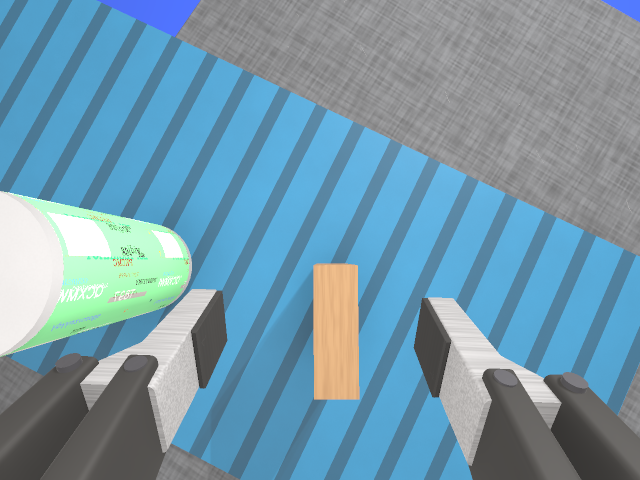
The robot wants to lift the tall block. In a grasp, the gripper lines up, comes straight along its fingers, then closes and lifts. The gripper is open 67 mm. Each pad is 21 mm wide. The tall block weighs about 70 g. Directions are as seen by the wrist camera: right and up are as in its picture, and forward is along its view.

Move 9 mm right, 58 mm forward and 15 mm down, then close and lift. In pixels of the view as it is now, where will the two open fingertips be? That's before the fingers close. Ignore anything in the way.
(275, 316) and (400, 321)

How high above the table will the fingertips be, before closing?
68 mm

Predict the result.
It's held firmly, and lifts cleanly.
